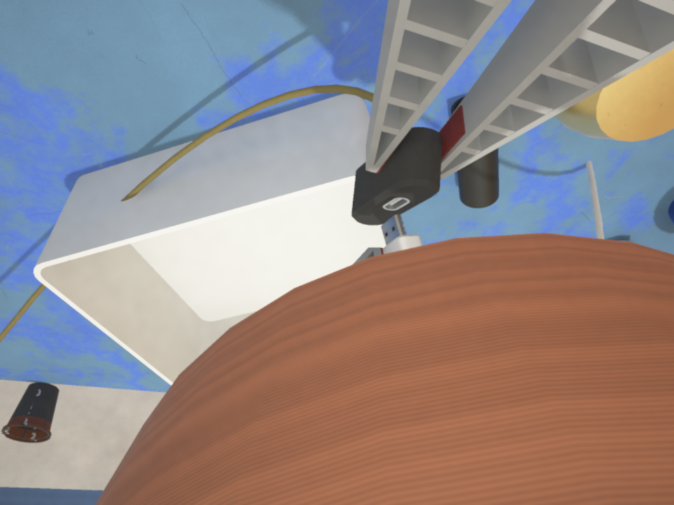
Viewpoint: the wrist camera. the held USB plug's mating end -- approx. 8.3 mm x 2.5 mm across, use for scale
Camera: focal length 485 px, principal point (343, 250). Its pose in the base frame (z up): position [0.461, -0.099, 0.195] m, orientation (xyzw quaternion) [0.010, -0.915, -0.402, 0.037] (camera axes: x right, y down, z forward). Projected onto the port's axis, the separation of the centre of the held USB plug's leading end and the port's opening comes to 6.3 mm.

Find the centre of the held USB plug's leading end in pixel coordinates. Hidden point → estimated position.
(390, 220)
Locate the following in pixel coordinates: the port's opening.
(396, 204)
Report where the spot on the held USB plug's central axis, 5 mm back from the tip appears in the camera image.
(395, 237)
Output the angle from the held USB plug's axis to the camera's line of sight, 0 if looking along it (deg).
70°
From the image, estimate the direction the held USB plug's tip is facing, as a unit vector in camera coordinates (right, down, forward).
[-0.23, -0.92, 0.31]
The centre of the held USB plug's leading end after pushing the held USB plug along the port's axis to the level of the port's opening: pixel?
(392, 198)
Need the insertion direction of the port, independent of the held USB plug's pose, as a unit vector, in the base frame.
[-0.14, -0.45, -0.88]
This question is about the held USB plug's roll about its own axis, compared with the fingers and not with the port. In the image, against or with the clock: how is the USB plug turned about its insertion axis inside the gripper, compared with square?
with the clock
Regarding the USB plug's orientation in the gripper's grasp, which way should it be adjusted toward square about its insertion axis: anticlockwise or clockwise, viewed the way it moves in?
Anticlockwise
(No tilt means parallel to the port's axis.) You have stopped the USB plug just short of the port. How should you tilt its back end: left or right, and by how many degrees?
Left, 19°
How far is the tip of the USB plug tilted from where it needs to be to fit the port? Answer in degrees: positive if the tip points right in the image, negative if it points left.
-19°
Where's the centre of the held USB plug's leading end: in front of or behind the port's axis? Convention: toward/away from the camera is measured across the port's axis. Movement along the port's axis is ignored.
in front
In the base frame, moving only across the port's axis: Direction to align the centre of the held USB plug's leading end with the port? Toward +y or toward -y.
+y
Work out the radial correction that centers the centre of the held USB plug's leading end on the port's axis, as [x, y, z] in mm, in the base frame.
[-1.7, 3.3, -1.4]
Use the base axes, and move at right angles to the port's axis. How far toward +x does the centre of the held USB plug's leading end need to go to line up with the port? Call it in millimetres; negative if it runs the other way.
-1.7
